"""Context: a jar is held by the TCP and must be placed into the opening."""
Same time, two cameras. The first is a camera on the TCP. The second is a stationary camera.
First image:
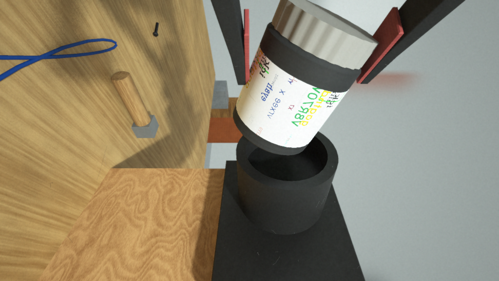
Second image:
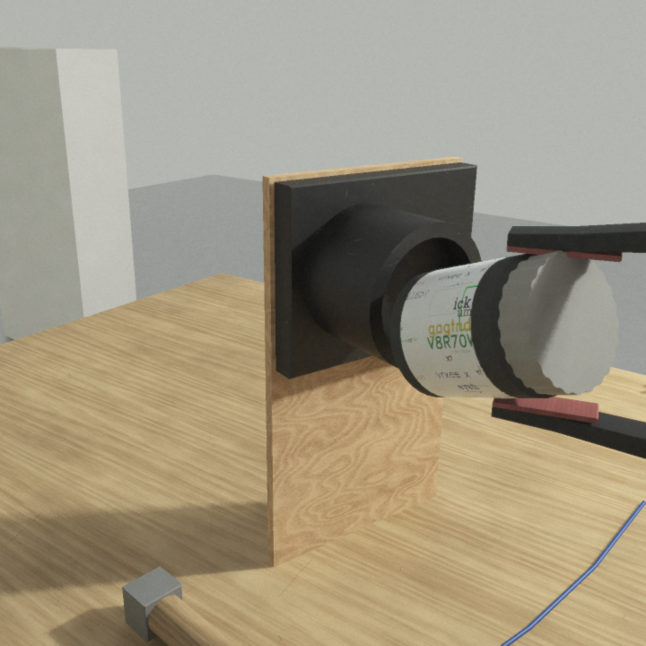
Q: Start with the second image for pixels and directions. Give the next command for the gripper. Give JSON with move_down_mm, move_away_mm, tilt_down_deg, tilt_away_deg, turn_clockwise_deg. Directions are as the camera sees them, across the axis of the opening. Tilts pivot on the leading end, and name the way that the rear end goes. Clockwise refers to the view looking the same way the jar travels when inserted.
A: {"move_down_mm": -13.1, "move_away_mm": 2.1, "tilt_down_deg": 20, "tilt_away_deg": 9, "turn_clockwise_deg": 0}
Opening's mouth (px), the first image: (286, 150)
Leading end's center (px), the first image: (269, 127)
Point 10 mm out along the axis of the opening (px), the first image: (287, 138)
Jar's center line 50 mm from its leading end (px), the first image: (310, 54)
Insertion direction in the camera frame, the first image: [0.01, 0.77, 0.64]
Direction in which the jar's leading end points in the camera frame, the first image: [-0.35, 0.70, 0.62]
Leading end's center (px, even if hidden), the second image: (434, 334)
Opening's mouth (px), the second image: (429, 298)
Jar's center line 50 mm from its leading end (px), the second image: (531, 325)
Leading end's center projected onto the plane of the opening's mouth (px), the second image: (414, 325)
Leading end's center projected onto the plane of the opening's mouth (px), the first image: (268, 142)
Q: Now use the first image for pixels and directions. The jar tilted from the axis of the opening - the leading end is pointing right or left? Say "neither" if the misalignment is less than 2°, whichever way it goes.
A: Left
